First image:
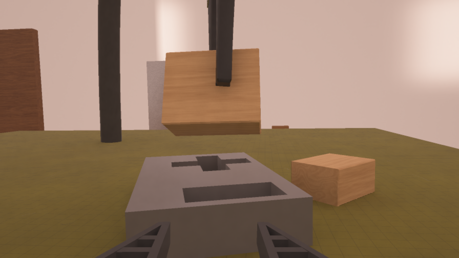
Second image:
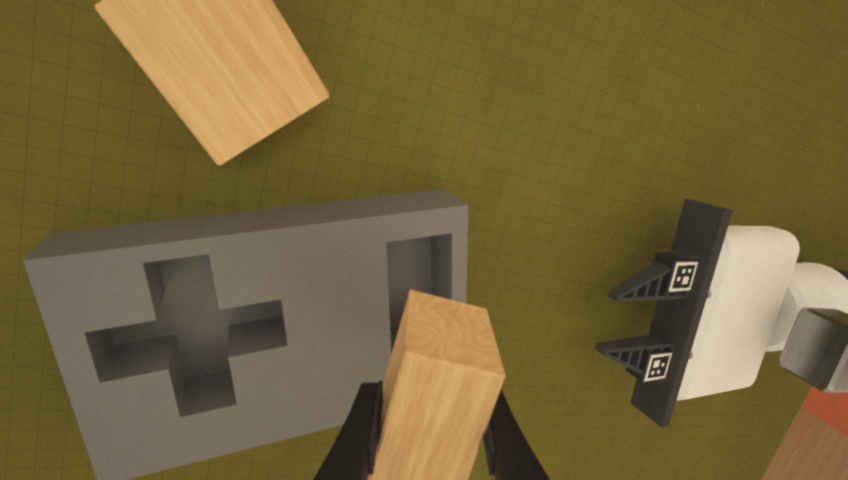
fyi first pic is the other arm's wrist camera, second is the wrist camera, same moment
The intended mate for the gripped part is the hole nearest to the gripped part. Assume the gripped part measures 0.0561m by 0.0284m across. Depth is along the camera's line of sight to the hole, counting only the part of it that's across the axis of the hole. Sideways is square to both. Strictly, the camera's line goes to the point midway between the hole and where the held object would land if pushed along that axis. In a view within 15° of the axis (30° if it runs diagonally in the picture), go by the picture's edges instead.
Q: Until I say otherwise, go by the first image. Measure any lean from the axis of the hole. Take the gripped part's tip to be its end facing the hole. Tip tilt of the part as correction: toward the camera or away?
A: As correction, the tip should be tilted 20° away from the camera.
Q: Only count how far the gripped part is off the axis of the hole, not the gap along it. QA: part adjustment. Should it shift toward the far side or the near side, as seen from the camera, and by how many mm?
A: Near side, 8.5 mm
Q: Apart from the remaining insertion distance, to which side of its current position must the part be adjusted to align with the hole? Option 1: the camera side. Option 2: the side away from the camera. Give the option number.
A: 1
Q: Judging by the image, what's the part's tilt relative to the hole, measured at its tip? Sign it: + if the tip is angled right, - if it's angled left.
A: -2°
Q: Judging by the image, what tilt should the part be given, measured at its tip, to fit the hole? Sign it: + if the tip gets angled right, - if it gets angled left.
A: 2°
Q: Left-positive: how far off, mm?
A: 10.2 mm
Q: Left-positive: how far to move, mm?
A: -10.2 mm
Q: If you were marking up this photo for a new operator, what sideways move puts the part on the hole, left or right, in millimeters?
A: Right, 10.2 mm
